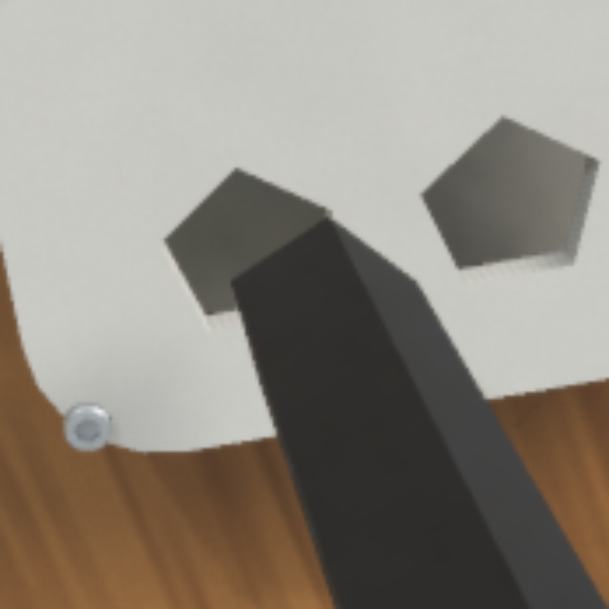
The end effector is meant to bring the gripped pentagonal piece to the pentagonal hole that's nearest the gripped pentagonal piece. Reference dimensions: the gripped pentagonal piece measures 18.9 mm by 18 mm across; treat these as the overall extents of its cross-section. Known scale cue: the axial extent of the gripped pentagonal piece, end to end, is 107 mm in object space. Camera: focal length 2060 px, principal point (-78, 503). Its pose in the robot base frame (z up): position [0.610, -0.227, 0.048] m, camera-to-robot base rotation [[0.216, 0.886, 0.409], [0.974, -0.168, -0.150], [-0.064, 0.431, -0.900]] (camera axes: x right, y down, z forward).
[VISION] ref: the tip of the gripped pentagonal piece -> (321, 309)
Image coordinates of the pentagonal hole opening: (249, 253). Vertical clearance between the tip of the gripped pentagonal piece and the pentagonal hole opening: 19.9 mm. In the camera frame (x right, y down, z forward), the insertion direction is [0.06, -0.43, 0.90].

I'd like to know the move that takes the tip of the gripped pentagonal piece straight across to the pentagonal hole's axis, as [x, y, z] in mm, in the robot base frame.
[-0.4, -5.7, 0.0]

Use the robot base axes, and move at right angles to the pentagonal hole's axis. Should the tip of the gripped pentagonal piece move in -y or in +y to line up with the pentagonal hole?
-y

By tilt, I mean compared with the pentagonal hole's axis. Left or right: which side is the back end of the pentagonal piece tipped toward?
Right

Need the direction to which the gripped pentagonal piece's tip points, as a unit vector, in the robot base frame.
[-0.01, -0.04, -1.00]

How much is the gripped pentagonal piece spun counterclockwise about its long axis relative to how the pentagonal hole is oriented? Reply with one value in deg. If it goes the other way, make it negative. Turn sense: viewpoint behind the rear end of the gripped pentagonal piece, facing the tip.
-12

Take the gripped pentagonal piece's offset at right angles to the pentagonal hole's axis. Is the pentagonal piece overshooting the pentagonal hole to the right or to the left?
right

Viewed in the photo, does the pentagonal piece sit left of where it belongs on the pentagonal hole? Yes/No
No

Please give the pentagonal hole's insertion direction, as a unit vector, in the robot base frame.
[0.00, 0.00, -1.00]

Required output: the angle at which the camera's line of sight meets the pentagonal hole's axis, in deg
19 degrees

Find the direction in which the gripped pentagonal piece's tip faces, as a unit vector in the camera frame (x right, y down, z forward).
[0.02, -0.43, 0.90]

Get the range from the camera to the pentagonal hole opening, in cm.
23.4 cm

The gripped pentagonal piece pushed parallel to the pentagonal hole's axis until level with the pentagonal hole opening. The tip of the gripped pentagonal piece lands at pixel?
(301, 247)

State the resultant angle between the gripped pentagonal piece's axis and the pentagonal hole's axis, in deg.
2 degrees
